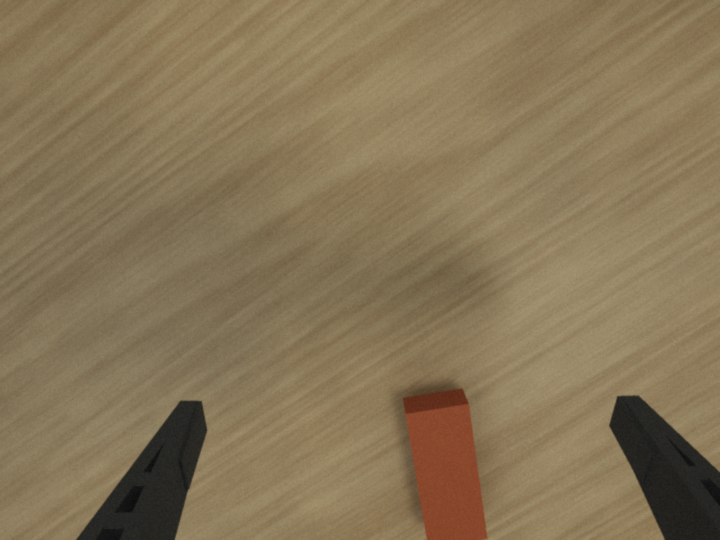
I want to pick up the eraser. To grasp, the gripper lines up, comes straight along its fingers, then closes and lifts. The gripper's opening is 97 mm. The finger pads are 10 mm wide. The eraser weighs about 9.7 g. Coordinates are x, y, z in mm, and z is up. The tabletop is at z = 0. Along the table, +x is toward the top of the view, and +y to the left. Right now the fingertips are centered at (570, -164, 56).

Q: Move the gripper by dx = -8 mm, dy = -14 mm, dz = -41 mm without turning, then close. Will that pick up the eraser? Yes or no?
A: No

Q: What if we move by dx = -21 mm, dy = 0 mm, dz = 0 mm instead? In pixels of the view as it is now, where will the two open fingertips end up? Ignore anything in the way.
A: (210, 491) and (603, 486)

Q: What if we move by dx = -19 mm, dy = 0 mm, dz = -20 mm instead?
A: (228, 441) and (573, 437)

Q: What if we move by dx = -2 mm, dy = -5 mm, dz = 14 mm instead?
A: (212, 455) and (662, 450)

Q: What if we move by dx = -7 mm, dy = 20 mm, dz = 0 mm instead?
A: (123, 443) and (526, 439)
